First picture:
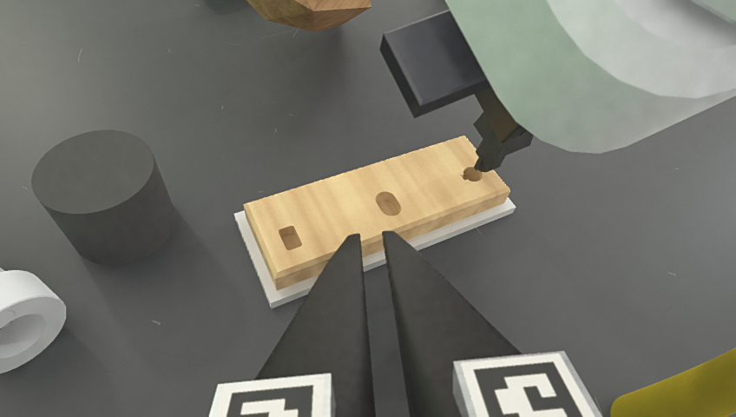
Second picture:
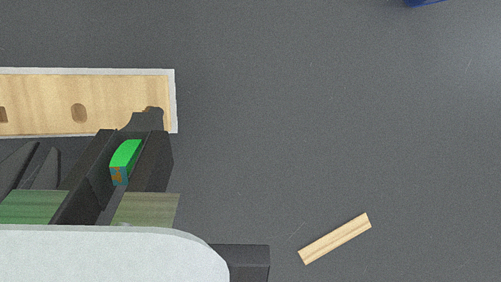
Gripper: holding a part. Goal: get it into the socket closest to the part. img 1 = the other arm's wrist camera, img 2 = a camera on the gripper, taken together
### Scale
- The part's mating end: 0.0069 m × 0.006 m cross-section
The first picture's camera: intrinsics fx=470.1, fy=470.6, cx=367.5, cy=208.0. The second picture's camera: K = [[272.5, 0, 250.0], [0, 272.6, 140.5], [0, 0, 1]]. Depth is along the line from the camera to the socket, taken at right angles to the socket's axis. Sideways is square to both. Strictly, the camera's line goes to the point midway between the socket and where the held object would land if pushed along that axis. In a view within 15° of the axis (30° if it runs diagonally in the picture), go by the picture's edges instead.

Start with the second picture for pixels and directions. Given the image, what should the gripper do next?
Tilt the part's tail end 5.9° right and 9.8° up in the image, pivoting on its tip. Move the part 4 mm left. Then push it straight in.
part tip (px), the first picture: (483, 165)
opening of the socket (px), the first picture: (472, 174)
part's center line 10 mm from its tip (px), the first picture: (492, 150)
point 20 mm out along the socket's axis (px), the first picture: (489, 133)
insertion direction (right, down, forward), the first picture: [-0.09, 0.60, 0.79]
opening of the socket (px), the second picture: (150, 112)
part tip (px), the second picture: (158, 112)
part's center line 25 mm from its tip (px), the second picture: (146, 131)
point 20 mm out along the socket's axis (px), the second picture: (144, 120)
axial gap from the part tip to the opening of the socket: 2 mm
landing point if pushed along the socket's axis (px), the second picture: (159, 111)
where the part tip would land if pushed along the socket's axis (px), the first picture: (481, 169)
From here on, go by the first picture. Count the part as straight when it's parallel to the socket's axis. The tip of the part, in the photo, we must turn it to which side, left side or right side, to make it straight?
right
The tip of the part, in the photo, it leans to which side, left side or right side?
left
